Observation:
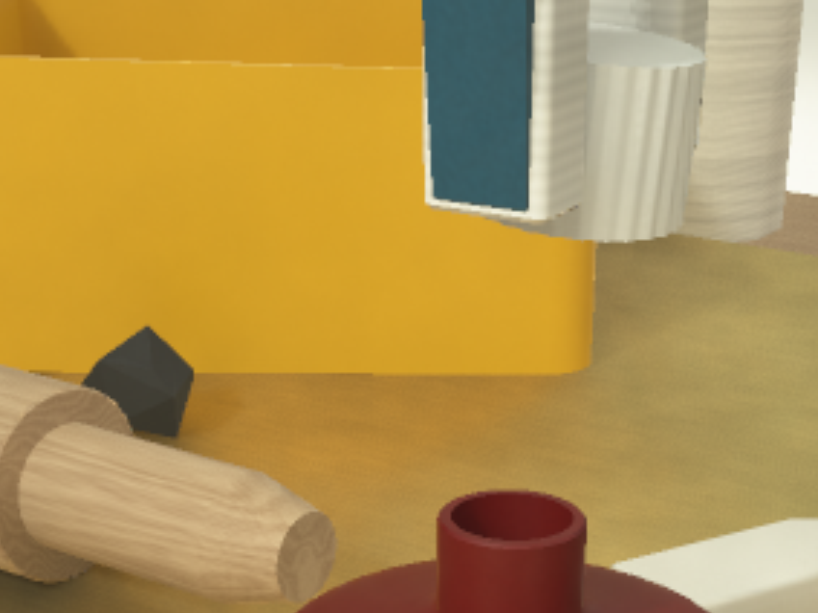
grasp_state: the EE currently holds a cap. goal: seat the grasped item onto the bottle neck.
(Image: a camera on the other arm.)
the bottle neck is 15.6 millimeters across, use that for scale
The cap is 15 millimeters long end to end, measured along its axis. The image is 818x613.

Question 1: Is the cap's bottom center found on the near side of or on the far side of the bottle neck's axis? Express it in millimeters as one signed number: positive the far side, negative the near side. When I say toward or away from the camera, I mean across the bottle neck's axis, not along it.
-2.6

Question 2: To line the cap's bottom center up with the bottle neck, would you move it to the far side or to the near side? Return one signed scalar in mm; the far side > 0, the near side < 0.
2.6

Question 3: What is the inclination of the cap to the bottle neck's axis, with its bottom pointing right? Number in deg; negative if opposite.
-4.3

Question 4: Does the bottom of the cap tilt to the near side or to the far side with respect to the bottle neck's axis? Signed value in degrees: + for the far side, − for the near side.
3.5

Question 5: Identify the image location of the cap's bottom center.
[572, 207]

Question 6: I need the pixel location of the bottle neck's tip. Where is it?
[512, 516]

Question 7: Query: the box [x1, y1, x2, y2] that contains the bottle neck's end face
[437, 488, 587, 545]

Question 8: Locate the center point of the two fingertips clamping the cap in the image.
[573, 175]

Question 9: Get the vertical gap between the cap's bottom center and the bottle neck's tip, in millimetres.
32.4 mm

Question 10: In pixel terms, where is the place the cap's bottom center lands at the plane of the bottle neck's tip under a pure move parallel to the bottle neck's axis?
[560, 527]
